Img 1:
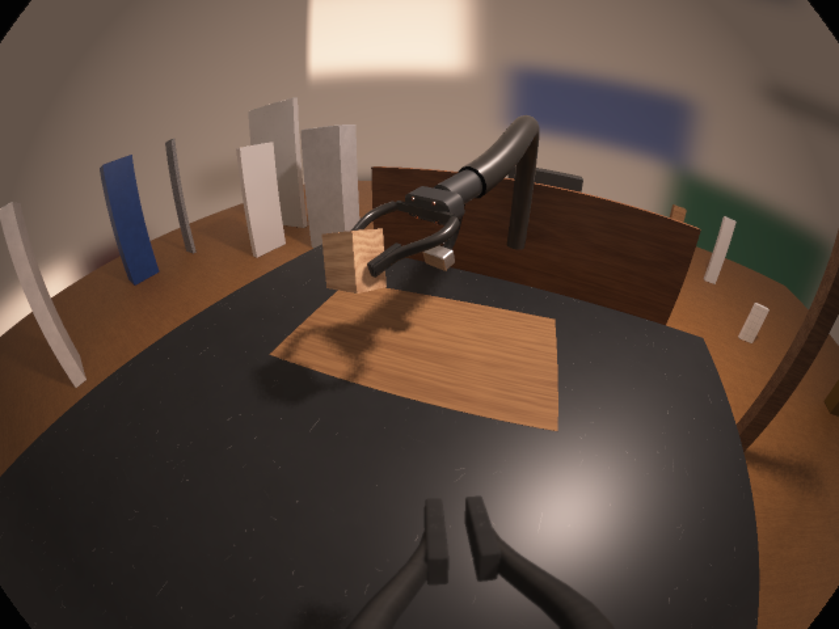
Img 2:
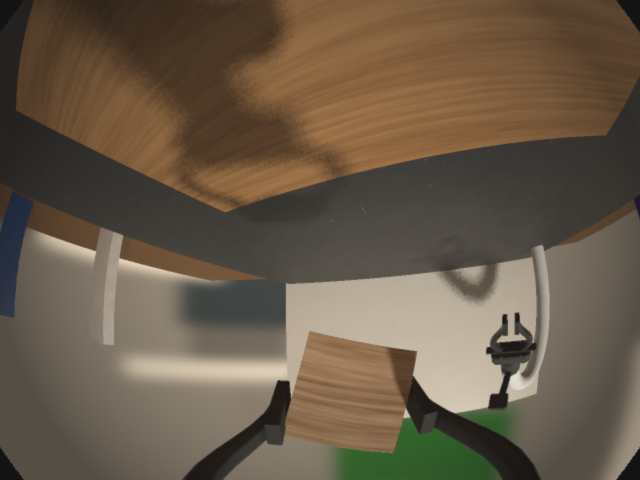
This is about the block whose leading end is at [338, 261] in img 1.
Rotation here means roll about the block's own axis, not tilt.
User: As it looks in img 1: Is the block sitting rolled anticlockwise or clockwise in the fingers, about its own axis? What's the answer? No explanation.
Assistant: anticlockwise
